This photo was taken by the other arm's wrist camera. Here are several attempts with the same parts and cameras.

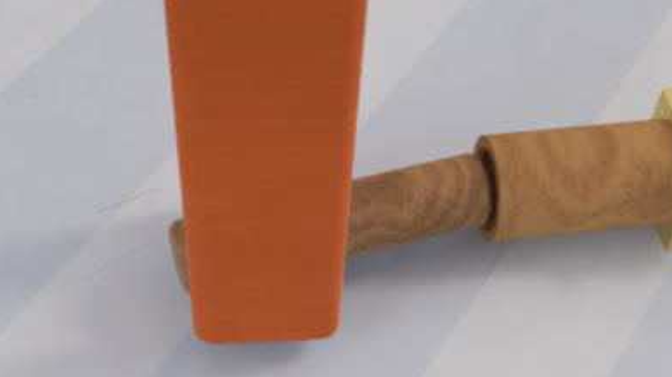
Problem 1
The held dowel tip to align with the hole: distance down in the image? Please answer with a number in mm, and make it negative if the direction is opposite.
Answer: 0
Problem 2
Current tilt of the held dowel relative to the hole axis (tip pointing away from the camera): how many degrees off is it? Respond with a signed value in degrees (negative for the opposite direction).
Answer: 6
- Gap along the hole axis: 1 mm

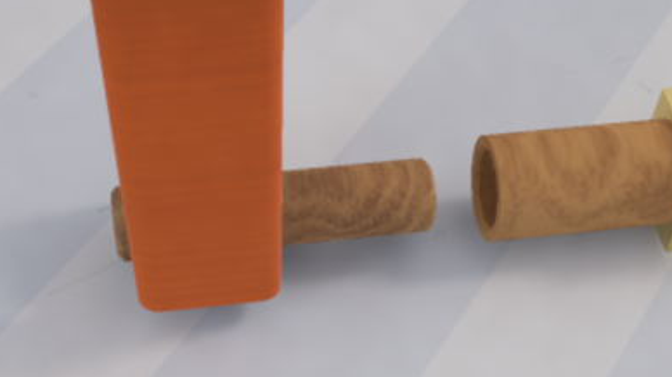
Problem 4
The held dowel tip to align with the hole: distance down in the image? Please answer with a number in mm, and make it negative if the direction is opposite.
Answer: 0
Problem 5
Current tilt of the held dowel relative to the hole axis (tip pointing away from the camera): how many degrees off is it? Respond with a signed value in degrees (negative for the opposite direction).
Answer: 0
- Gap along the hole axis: 9 mm

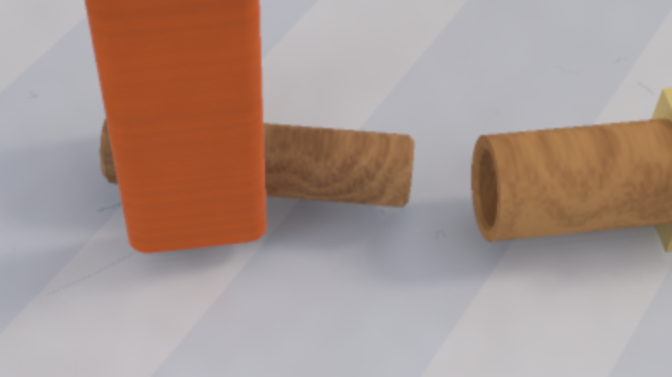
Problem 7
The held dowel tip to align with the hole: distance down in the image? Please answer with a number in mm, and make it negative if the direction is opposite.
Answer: 4
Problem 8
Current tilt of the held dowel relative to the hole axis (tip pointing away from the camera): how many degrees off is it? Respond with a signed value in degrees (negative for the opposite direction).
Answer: -10
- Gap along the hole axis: 10 mm

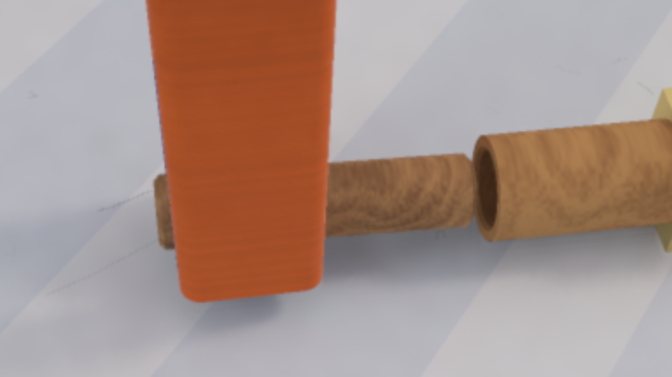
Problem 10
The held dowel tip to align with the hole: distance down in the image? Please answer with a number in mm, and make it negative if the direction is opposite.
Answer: 0
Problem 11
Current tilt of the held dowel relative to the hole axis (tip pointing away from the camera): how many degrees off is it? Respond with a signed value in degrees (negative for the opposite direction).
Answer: 0
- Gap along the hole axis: 3 mm

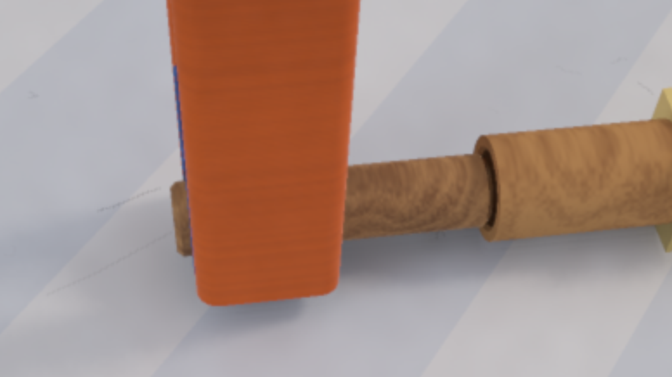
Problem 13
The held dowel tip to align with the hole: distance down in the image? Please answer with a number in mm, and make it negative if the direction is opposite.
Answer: 0
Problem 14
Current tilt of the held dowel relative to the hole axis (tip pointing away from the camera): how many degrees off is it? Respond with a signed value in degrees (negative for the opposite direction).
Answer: 0
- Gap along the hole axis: 0 mm

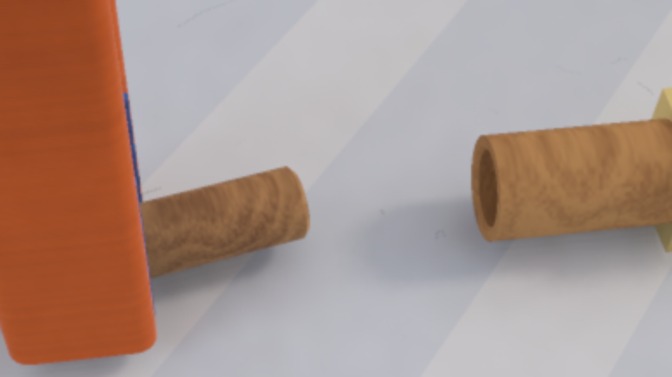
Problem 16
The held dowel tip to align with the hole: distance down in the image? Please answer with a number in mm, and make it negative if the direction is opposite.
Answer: 1
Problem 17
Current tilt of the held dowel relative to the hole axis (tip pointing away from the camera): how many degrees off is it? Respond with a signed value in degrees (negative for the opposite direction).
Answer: 7
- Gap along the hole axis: 28 mm

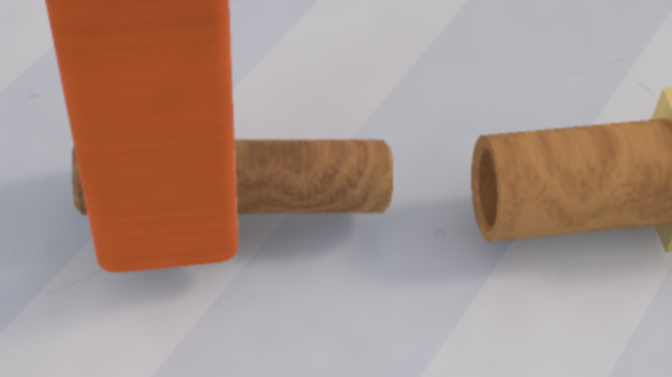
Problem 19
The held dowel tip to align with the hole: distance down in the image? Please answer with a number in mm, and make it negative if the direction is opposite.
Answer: 3
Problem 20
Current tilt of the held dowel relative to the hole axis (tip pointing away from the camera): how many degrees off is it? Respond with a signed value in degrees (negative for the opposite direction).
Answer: -1
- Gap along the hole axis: 14 mm

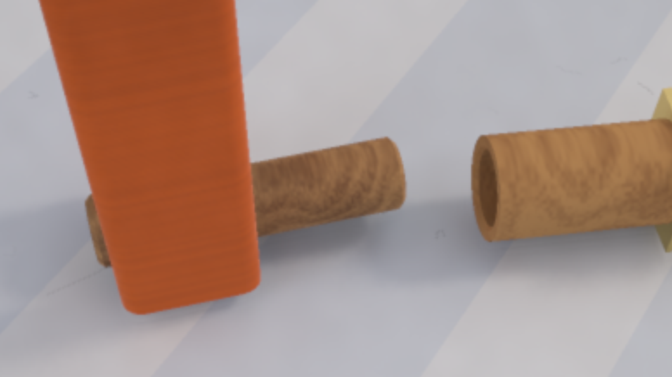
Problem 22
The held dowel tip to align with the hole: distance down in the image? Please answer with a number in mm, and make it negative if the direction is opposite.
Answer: 4
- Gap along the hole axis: 12 mm
